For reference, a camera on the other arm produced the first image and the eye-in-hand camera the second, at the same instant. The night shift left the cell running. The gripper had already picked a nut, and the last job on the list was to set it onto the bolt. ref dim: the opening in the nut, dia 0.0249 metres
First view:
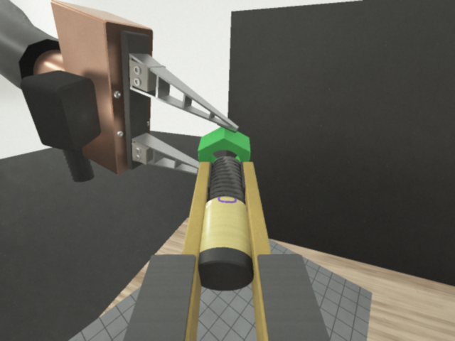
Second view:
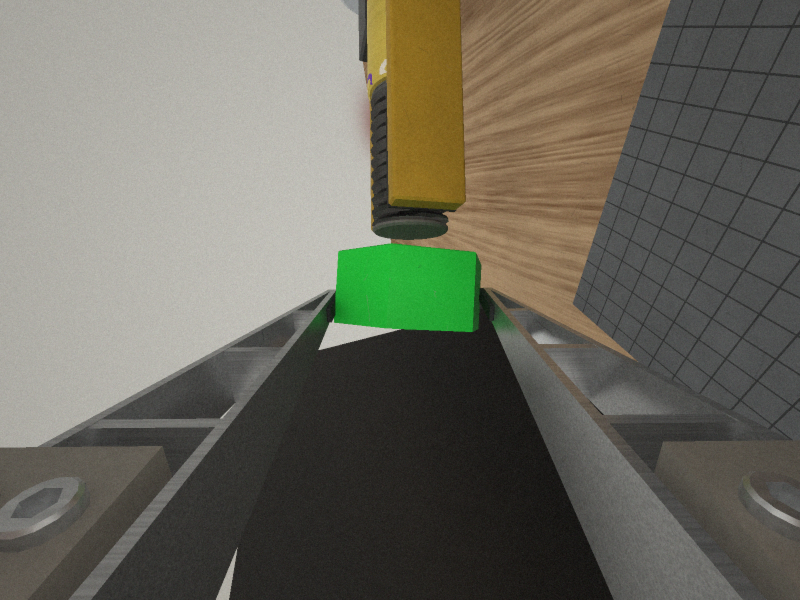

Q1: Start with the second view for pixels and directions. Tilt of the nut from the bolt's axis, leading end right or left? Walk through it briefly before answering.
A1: Leading end at [413, 257]
20 mm back along its center line: [410, 324]
If it were straight, that would be at [414, 324]
The difference has a component of 4.4 px left
At about 3.37 px/mm, that's 4.4 / 3.37 = 1.3 mm
Its back end leans asin(1.3 / 20) = 4° that way, so its leading end points right
Answer: right
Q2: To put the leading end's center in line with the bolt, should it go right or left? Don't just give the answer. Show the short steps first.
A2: Leading end at [413, 257], bolt at [410, 232]
Gap along the axis ≈ 7.9 mm
Pushed straight on, it lands at [413, 231]
Its miss has a component of 3.1 px right
Scale that way ≈ 3.3 px/mm
Offset = 3.1 / 3.3 = 0.9 mm
Answer: left
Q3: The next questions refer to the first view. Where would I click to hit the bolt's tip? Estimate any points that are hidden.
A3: [227, 169]
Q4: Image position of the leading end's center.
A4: [224, 163]
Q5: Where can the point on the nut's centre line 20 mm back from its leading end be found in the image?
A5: [225, 149]
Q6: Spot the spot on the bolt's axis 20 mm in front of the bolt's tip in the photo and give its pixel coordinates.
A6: [227, 155]
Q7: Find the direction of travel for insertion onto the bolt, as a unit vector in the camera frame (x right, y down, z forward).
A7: [-0.02, 0.61, -0.80]
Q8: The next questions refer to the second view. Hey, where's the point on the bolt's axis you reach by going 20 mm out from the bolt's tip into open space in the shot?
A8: [411, 298]
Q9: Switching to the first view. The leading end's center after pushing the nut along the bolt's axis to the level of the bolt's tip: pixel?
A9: [223, 169]
